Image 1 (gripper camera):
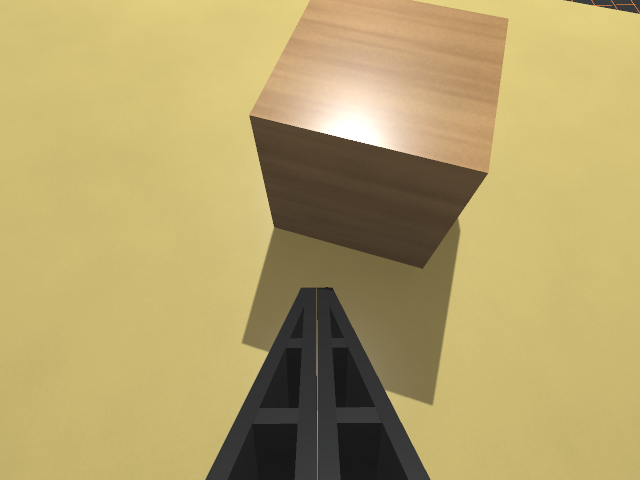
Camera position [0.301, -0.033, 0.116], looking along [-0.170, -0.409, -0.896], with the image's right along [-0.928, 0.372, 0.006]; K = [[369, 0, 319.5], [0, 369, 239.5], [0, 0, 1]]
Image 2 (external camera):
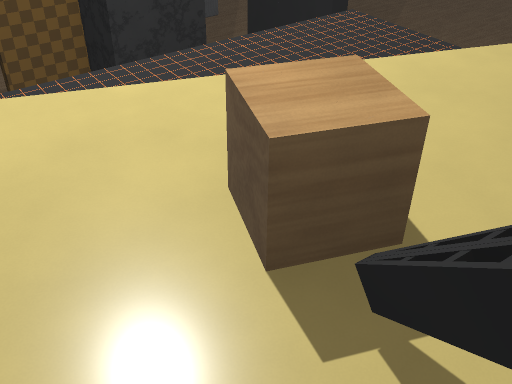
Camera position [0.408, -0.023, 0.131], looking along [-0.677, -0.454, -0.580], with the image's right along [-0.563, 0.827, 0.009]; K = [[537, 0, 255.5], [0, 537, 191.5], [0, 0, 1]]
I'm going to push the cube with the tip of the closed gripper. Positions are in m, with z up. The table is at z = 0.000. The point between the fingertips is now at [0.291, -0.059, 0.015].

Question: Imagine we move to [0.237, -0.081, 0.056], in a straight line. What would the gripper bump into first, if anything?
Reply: The cube

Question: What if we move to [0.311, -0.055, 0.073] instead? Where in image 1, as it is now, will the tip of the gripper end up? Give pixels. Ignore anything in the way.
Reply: [173, 269]
